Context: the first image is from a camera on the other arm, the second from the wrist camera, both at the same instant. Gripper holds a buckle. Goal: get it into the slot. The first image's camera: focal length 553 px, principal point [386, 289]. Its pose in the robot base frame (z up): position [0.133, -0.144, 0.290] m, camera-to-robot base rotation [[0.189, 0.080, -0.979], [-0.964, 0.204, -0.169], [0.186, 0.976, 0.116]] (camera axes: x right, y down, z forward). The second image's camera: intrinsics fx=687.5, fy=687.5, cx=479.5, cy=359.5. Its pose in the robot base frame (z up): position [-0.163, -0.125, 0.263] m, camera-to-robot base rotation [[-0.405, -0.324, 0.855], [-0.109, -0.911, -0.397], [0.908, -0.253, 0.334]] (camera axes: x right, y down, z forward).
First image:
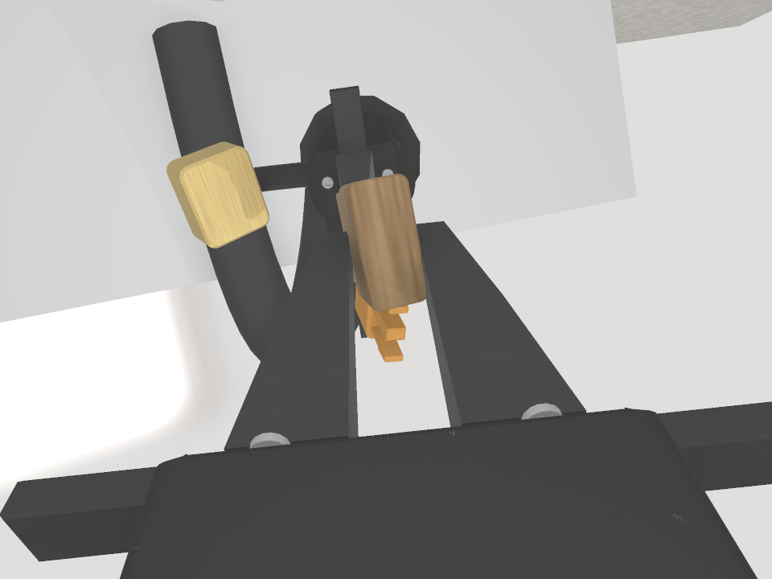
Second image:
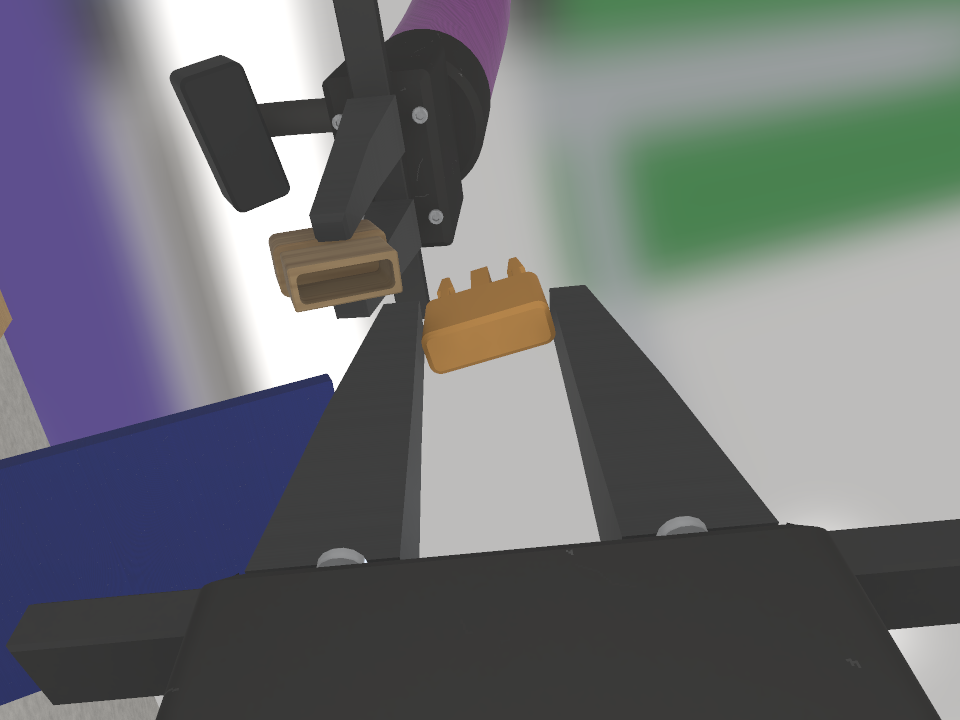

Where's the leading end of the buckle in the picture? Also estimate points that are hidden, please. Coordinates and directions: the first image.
[396, 335]
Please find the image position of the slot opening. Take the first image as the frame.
[362, 235]
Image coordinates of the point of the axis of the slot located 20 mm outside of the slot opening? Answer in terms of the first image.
[352, 231]
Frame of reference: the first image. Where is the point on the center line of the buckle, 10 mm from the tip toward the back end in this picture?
[387, 318]
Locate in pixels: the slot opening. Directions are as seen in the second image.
[347, 281]
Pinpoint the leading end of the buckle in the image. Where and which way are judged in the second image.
[482, 279]
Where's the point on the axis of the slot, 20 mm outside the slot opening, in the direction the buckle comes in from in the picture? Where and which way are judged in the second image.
[364, 306]
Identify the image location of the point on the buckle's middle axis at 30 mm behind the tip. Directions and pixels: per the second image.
[487, 324]
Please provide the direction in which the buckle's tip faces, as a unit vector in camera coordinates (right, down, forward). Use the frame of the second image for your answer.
[-0.03, -0.40, 0.92]
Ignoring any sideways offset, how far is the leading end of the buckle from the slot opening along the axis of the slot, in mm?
4 mm
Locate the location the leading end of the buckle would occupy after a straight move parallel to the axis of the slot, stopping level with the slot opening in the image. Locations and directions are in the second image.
[477, 275]
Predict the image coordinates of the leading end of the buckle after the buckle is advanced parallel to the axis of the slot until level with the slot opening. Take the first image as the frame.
[399, 338]
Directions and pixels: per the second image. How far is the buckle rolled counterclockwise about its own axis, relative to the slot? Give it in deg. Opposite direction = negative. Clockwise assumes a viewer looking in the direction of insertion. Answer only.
12
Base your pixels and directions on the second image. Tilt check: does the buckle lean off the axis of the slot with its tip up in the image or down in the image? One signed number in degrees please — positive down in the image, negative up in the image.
-2
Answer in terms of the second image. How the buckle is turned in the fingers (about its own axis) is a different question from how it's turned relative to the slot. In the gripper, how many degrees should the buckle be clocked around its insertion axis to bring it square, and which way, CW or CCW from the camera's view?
12° CW
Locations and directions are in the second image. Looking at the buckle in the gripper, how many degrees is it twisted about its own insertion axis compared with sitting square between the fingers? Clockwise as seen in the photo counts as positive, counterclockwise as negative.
-12°
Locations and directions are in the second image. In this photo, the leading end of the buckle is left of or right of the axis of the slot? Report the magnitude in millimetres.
right, 31 mm
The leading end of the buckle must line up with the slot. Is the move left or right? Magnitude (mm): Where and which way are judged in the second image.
left, 31 mm
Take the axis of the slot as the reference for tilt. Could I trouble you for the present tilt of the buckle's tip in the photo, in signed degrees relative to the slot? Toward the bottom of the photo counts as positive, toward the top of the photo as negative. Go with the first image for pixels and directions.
+18°
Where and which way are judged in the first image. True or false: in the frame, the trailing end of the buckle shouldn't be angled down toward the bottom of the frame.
False
